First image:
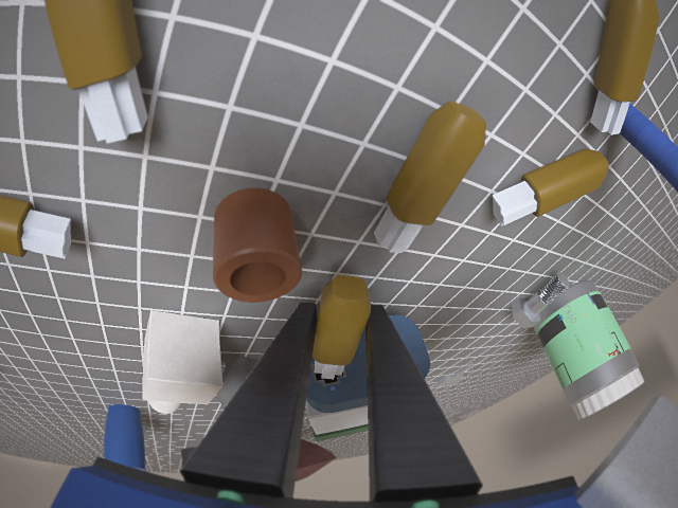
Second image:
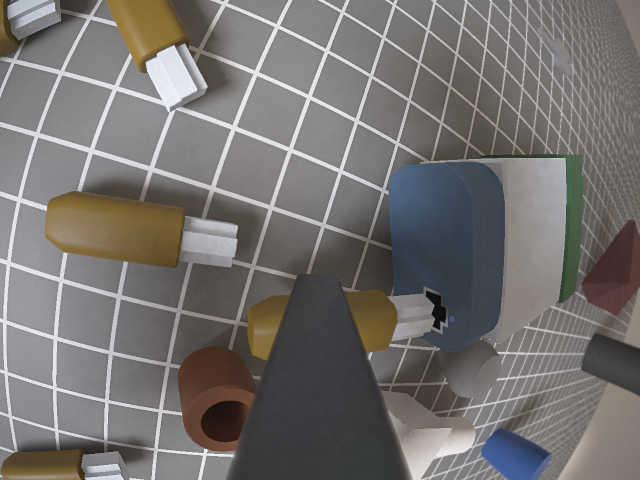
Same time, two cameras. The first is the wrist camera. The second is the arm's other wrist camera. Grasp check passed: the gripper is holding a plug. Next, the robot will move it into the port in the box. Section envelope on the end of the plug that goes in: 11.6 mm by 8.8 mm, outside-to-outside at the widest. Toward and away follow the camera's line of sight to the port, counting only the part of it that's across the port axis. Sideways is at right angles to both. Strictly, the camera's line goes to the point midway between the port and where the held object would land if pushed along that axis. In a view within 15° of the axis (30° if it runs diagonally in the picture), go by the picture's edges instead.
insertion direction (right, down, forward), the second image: [0.89, -0.20, 0.41]
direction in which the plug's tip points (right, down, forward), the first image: [-0.15, 0.70, 0.69]
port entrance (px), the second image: [433, 310]
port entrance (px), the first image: [328, 370]
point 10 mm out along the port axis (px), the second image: [409, 320]
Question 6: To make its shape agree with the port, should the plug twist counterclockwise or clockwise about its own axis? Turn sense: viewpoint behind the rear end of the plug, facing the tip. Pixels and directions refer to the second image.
counterclockwise
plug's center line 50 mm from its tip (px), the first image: [348, 293]
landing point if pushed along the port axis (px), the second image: [433, 310]
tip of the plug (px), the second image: [423, 314]
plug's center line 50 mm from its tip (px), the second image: [261, 330]
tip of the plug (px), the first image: [328, 367]
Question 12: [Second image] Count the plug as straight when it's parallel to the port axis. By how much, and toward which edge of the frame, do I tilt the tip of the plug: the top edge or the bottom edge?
12.1° toward the top edge
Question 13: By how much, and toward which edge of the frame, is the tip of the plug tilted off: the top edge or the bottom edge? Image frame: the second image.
12.1° toward the bottom edge
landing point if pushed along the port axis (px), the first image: [328, 370]
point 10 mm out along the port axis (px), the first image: [327, 362]
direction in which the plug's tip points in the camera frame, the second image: [0.93, 0.00, 0.36]
